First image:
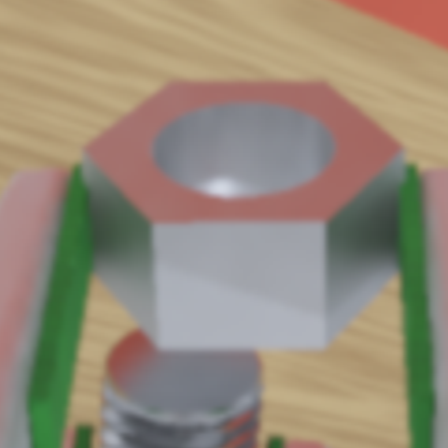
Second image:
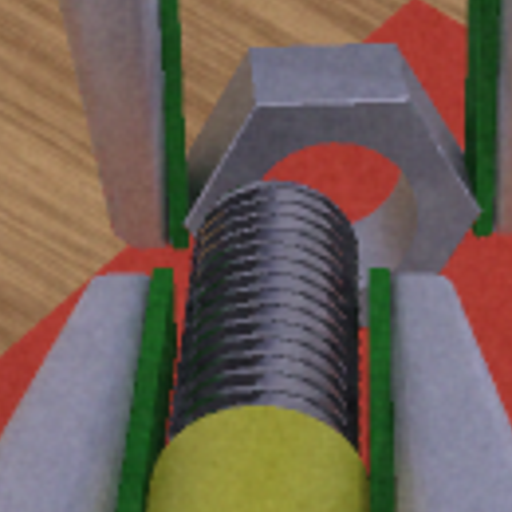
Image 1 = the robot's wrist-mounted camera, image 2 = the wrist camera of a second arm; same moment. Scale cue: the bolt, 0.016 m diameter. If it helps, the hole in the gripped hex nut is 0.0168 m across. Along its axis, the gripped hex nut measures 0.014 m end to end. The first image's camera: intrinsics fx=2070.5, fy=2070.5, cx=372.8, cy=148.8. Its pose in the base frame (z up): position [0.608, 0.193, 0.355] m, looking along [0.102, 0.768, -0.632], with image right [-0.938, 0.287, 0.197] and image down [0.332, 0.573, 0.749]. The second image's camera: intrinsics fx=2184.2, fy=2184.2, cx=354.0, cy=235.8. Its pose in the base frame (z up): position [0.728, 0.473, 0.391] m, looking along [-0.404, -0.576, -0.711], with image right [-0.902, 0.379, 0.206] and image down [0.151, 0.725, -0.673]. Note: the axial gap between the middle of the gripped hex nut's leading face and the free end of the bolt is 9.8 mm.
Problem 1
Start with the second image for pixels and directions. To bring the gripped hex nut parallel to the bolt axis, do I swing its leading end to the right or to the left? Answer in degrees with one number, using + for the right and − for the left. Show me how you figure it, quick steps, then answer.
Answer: Leading end at [333, 219]
10 mm back along its center line: [325, 173]
If it were straight, that would be at [334, 171]
The difference has a component of 8.4 px to the left
At about 9.74 px/mm, that's 8.4 / 9.74 = 0.9 mm
Its back end leans asin(0.9 / 10) = 5° that way, so its leading end points to the right
So: -5
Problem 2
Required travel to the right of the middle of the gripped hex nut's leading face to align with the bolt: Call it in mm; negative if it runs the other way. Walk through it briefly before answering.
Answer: Leading end at [333, 219], bolt at [275, 249]
Gap along the axis ≈ 9.8 mm
Pushed straight on, it lands at [332, 270]
Its miss has a component of 57.4 px to the right
Scale that way ≈ 10.58 px/mm
Offset = 57.4 / 10.58 = 5.4 mm
So: -5.4
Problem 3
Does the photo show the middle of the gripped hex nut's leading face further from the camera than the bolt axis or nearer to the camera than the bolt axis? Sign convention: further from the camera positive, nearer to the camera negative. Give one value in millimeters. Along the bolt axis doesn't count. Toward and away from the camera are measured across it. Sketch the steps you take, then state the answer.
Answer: The second image: leading end at [333, 219], bolt at [275, 249]
The first image: leading end at [247, 271], bolt at [184, 364]
Let g be the gap along the axis, d the offset away from the second image's camera, and s the offset to the right in the second image
s ≈ 5.4 mm
In the second image it looks 3.3 mm out along the axis: 0.51 g - 0.86 d + 0.02 s = 3.3
In the first image it looks 9.1 mm out along the axis: 0.79 g + 0.62 d + 0.02 s = 9.1
Solving: g = 9.8 mm, d = 2.1 mm
So: 2.1
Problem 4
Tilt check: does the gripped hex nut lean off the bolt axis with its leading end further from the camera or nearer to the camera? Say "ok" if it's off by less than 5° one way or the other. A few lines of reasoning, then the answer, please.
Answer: Leading end at [333, 219]
10 mm back along its center line: [325, 173]
If it were straight, that would be at [334, 171]
The difference has a component of 2.8 px further from the camera
At about 8.57 px/mm, that's 2.8 / 8.57 = 0.3 mm
Its back end leans asin(0.3 / 10) = 2° that way, so its leading end points nearer to the camera
So: ok
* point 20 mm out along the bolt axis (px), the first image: [194, 191]
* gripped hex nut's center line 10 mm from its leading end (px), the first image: [244, 180]
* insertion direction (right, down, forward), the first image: [-0.10, 0.84, 0.53]
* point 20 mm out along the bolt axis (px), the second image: [281, 150]
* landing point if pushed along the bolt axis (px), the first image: [240, 353]
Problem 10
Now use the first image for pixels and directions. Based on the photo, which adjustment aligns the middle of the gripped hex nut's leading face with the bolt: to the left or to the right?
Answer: left
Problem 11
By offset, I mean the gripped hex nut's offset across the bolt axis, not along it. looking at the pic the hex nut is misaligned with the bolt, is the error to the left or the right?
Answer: to the right
